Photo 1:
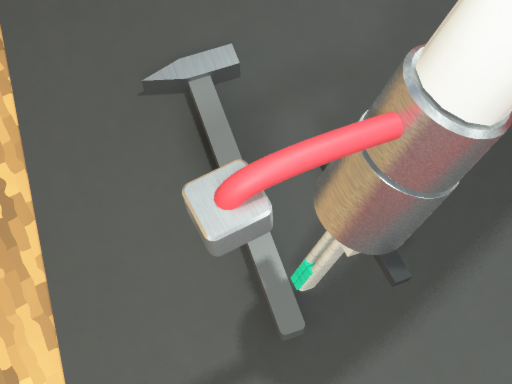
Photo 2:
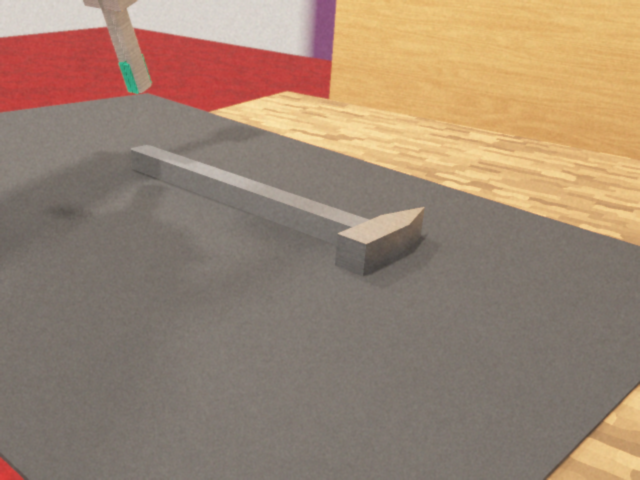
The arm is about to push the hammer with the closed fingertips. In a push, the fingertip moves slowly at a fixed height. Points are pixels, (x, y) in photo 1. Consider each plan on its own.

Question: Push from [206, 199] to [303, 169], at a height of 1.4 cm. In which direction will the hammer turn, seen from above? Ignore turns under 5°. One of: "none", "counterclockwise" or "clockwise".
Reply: counterclockwise

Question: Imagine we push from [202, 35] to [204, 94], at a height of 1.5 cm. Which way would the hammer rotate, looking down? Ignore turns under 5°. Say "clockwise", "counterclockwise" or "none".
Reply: none

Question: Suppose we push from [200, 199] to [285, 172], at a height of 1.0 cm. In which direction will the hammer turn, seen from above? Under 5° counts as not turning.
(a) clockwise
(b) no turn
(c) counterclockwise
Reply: c

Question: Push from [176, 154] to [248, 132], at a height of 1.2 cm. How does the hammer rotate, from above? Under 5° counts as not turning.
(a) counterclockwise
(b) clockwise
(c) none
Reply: a
